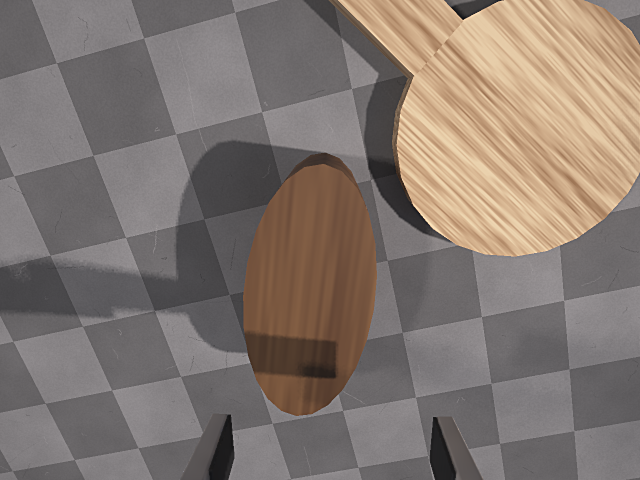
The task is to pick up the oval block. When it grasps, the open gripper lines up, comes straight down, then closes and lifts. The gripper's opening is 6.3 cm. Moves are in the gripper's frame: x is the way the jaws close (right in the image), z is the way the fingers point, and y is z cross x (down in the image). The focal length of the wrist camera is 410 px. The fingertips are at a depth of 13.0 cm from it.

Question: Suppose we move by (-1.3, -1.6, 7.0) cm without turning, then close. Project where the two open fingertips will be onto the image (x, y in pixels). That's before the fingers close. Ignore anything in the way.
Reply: (237, 297) and (370, 298)

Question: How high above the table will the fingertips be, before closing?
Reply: 1.3 cm

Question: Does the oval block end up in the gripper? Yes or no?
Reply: Yes

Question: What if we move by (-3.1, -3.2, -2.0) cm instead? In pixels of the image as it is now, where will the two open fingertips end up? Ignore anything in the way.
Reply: (83, 390) and (332, 393)

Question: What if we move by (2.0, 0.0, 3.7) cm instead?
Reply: (303, 368) and (460, 370)

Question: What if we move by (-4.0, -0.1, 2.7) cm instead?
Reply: (144, 380) and (308, 382)
